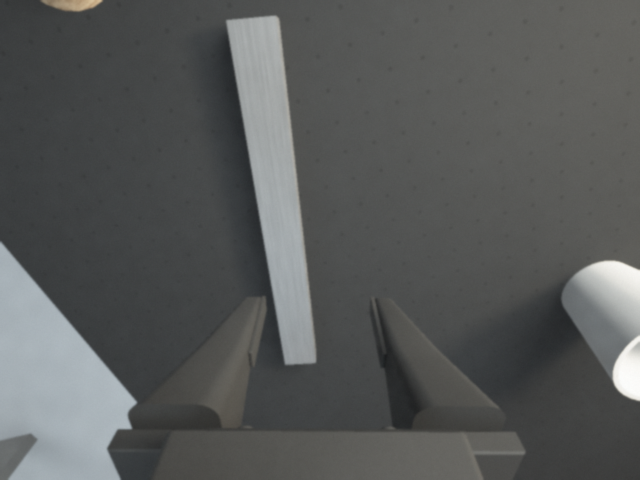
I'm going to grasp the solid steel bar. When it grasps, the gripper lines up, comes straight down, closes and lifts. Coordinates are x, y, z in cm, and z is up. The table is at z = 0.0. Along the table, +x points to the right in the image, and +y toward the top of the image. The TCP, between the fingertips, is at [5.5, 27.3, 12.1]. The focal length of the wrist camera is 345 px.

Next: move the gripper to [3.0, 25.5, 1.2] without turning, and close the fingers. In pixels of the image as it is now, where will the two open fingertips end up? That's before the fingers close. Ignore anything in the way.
[255, 231] and [317, 231]

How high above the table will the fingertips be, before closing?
1.2 cm

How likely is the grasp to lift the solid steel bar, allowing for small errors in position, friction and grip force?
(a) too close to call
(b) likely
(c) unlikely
b

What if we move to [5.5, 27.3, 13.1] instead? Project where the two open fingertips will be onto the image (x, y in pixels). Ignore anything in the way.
[262, 317] and [372, 318]

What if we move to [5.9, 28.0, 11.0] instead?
[278, 276] and [377, 277]

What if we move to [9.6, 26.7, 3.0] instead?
[346, 227] and [413, 227]

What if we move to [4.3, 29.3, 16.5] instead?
[205, 339] and [355, 340]

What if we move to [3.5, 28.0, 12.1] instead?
[219, 290] and [325, 291]

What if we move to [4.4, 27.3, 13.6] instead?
[234, 324] and [347, 325]

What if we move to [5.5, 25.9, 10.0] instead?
[273, 298] and [362, 299]

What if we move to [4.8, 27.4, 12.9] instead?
[249, 310] and [357, 311]
